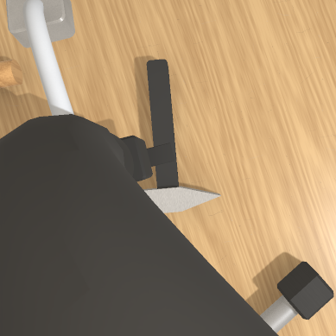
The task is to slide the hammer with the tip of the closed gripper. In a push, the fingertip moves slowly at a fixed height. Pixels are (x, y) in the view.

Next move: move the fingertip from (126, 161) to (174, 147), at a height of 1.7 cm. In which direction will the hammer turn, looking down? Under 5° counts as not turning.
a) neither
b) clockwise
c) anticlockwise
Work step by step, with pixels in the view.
In the view, it goes mostly right.
The center of mass is at (165, 193).
The push's line passes above the center of mass.
Pushing right, above the center of mass, turns it clockwise.
Answer: b
